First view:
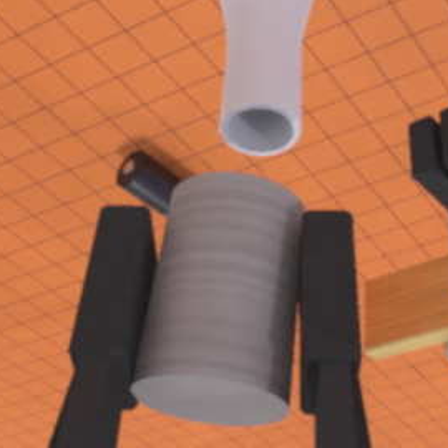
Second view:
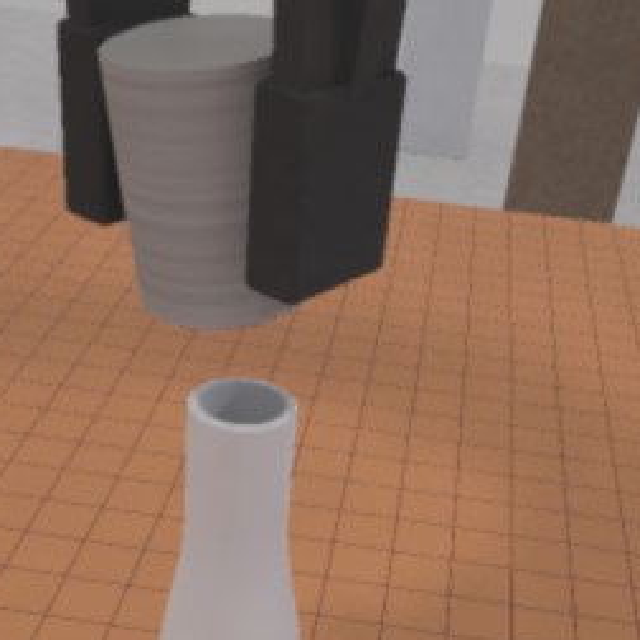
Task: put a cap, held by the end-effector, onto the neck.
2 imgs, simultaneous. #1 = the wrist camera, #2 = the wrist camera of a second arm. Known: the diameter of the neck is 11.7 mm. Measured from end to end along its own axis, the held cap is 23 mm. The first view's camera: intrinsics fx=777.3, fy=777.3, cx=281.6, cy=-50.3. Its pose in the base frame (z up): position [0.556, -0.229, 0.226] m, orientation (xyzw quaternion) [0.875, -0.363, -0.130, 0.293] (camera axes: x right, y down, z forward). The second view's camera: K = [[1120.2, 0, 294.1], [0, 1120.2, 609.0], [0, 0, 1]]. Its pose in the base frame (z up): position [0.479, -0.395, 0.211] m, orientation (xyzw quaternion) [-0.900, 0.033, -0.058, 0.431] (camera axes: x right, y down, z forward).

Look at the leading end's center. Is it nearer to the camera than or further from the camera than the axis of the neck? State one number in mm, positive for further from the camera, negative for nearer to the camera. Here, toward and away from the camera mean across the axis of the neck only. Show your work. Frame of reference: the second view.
The second view: leading end at x=227, y=290, neck at x=242, y=402
The first view: leading end at x=238, y=205, neck at x=260, y=130
Let g be the gap along the axis, d the offset away from the second view's camera, and s the offset to the right in the second view
s ≈ -2.1 mm
In the second view it looks 11.1 mm out along the axis: 0.88 g + 0.47 d = 11.1
In the first view it looks 9.6 mm out along the axis: 0.77 g - 0.47 d - 0.43 s = 9.6
Solving: g = 12.0 mm, d = 1.2 mm
Answer: 1.2
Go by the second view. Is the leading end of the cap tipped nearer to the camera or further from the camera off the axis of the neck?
Further
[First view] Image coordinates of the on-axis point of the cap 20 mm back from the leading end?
x=214, y=369
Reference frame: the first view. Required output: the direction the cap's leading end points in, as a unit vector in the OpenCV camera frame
[0.10, -0.70, 0.71]
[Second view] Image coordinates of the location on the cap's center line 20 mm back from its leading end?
x=203, y=81
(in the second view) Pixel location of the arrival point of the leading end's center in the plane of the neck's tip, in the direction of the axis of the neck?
x=223, y=396
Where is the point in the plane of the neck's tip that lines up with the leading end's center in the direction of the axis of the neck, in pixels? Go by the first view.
x=243, y=132
